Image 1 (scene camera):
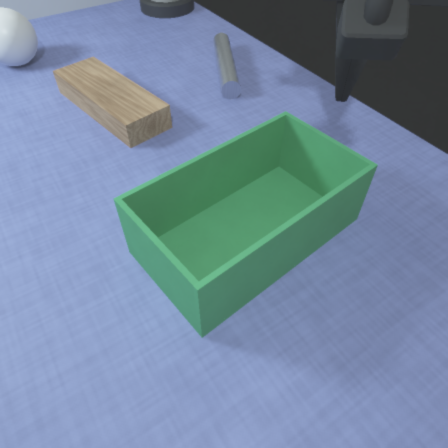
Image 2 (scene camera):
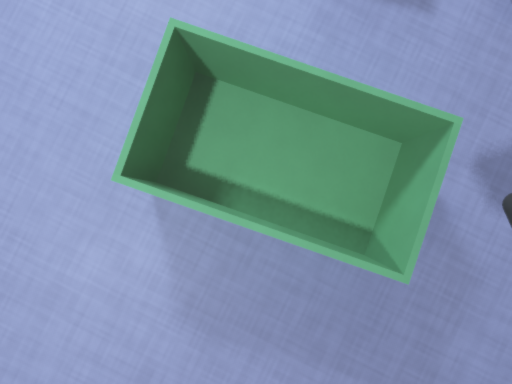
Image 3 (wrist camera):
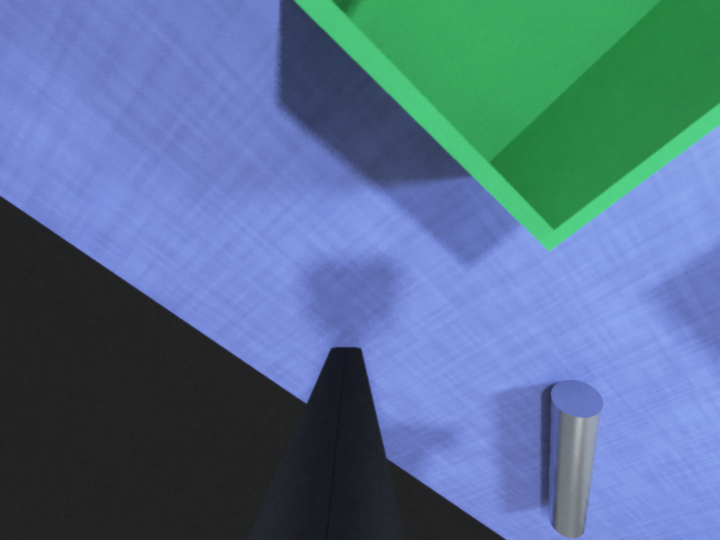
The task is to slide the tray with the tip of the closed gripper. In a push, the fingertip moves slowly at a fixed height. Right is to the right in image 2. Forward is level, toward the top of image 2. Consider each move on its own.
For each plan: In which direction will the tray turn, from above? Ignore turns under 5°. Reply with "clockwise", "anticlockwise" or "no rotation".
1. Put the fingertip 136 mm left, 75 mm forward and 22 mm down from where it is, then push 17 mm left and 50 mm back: no rotation
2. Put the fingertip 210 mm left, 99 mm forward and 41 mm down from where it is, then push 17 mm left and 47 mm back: anticlockwise
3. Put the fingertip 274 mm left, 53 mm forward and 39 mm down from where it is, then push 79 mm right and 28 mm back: no rotation
